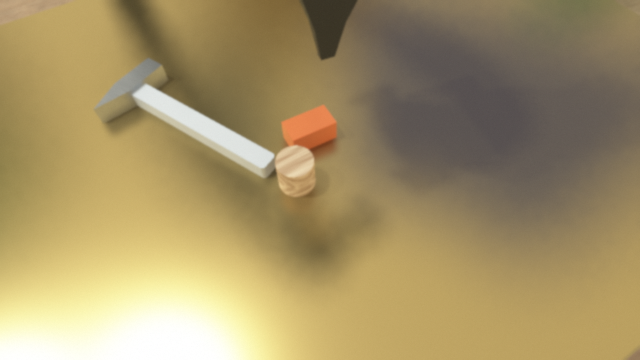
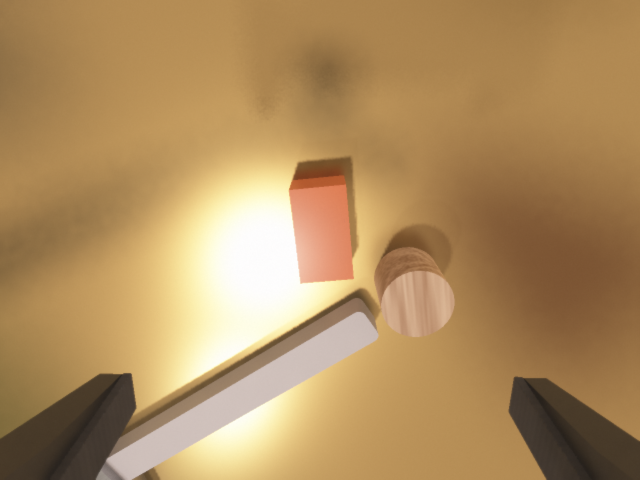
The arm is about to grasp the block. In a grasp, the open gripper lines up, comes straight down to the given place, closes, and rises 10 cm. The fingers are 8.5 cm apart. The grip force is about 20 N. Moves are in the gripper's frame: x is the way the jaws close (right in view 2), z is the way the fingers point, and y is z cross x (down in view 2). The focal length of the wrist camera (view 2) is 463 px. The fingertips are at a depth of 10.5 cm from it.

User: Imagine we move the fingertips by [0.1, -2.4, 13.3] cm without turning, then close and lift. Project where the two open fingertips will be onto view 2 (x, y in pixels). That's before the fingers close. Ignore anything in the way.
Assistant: [238, 176] and [414, 177]

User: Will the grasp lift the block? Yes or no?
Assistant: Yes

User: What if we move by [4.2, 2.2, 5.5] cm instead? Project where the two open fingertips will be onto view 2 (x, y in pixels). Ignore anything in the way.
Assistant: [319, 347] and [560, 349]

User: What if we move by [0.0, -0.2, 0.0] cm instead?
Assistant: [134, 383] and [511, 387]
